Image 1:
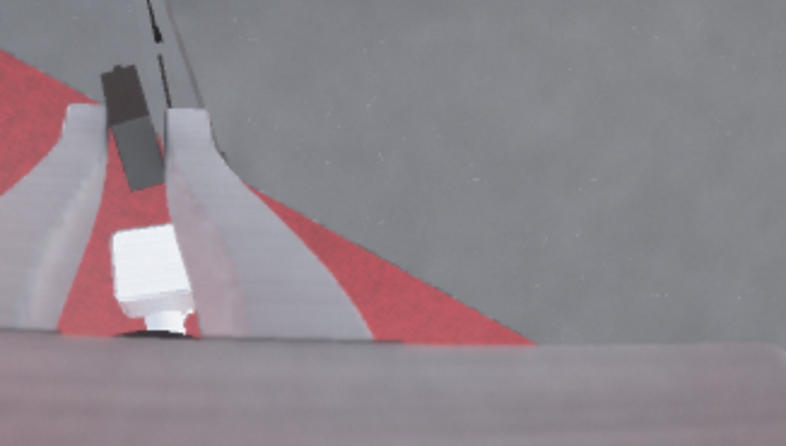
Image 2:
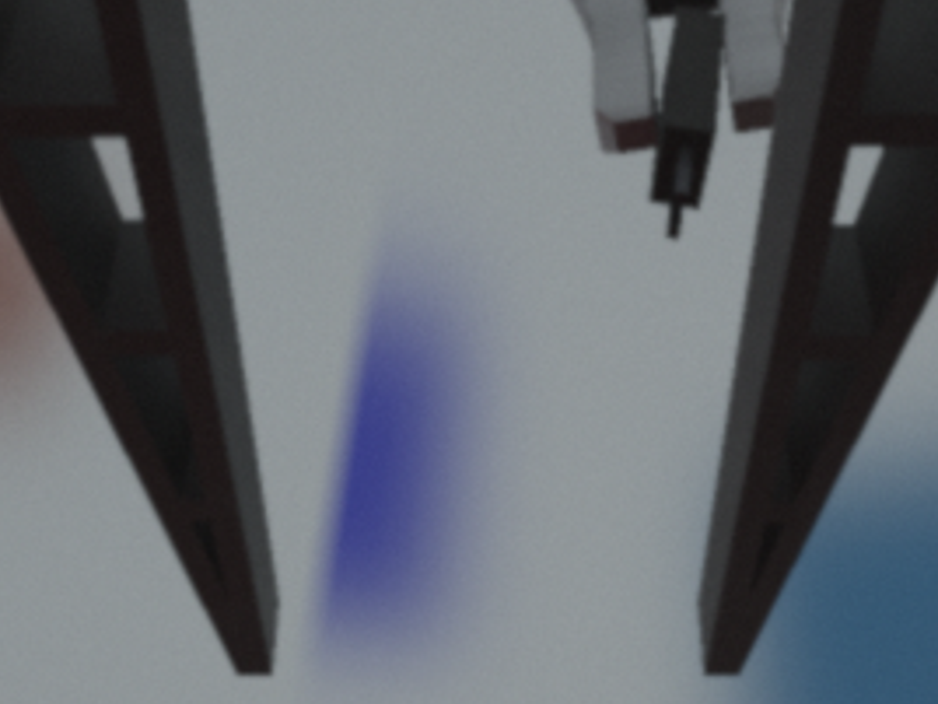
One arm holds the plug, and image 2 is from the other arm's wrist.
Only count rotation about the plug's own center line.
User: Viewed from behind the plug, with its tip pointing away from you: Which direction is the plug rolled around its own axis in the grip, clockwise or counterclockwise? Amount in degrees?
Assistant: Counterclockwise, 18.1°
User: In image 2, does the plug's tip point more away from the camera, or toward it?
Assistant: Toward
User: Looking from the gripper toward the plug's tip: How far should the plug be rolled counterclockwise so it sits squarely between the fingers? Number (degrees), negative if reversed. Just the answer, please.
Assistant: -18.1
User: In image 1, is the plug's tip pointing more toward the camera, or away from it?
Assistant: Away
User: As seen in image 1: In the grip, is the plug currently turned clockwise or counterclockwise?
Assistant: Counterclockwise
